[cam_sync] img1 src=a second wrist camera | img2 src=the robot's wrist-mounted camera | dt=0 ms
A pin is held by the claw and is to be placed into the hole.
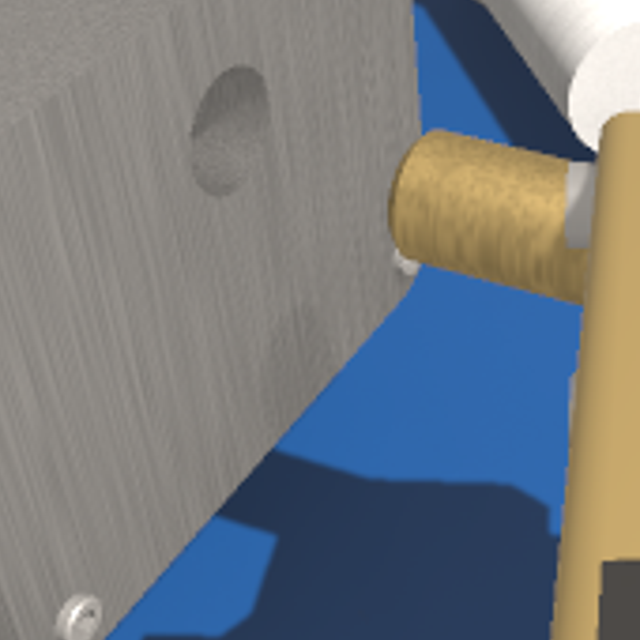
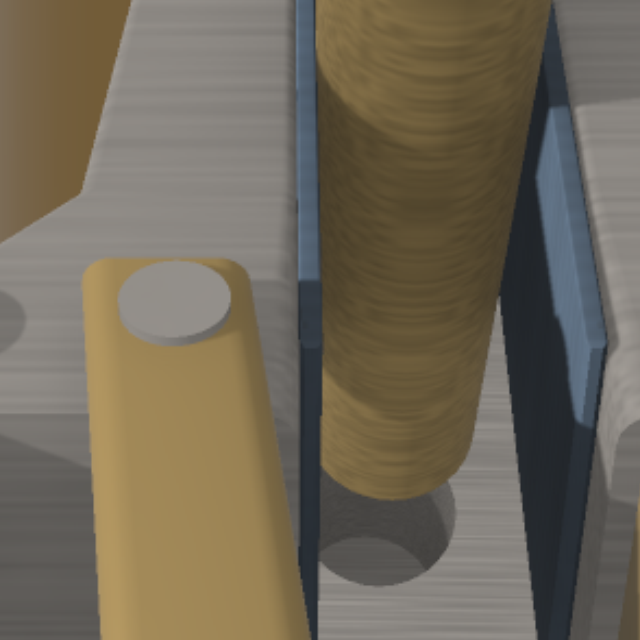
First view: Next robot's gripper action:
Move the pin 0.7 mm up in the image and 0.8 mm farther from the camera. Then slide it straight in.
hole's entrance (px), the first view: (231, 131)
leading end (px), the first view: (413, 192)
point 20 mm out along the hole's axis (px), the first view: (442, 191)
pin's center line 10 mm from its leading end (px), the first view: (526, 220)
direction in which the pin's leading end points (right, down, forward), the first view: [-0.94, -0.25, 0.23]
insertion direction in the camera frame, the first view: [-0.93, -0.27, 0.25]
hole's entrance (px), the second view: (377, 510)
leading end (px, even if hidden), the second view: (389, 429)
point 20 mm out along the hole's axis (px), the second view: (390, 402)
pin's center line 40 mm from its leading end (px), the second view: (423, 93)
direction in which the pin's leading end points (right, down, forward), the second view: [0.00, 0.50, 0.86]
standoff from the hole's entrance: 18.0 mm
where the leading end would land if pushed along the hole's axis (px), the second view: (377, 524)
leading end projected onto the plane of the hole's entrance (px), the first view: (224, 138)
